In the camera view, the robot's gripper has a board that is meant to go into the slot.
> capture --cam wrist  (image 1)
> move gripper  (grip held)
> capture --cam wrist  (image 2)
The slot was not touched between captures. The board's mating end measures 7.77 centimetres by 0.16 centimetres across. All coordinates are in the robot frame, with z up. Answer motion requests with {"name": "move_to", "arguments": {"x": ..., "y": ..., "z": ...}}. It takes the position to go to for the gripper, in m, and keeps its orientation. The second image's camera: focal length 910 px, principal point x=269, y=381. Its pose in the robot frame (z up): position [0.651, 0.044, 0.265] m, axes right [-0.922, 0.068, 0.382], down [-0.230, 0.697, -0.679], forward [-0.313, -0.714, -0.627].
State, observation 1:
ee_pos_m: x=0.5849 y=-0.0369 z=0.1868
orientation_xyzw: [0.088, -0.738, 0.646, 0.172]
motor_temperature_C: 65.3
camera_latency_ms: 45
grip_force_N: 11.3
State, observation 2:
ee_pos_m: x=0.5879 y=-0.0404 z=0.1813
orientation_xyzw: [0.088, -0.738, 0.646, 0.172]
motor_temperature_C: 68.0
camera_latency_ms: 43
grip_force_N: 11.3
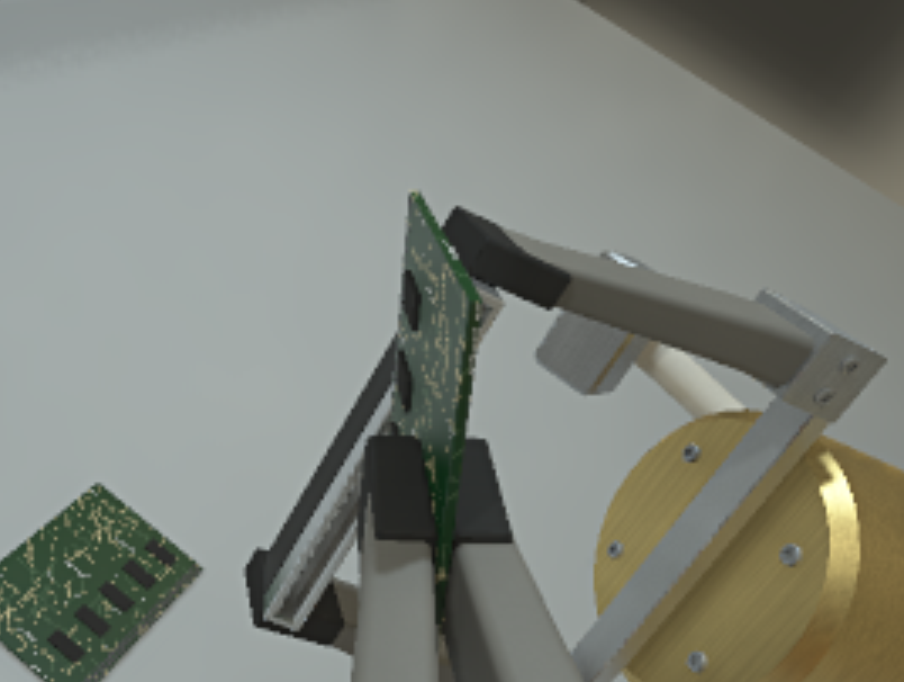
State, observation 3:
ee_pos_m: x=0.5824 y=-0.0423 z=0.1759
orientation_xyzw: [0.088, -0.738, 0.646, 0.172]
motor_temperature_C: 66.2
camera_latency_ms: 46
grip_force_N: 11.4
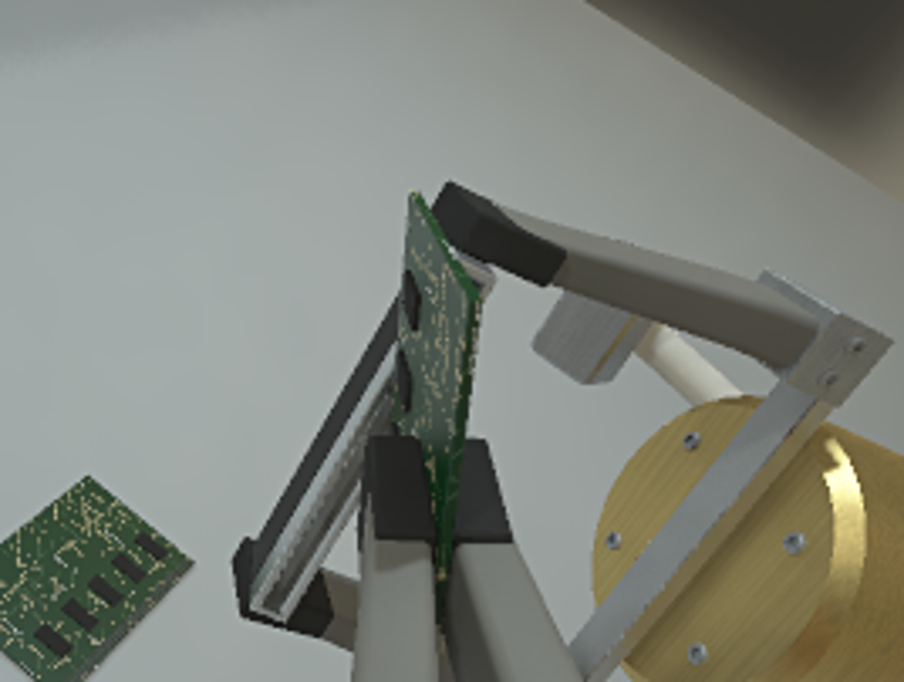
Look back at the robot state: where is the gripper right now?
x=0.5824 y=-0.0423 z=0.1759
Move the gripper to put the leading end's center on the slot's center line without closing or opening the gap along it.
{"name": "move_to", "arguments": {"x": 0.5831, "y": -0.0384, "z": 0.1624}}
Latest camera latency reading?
46 ms
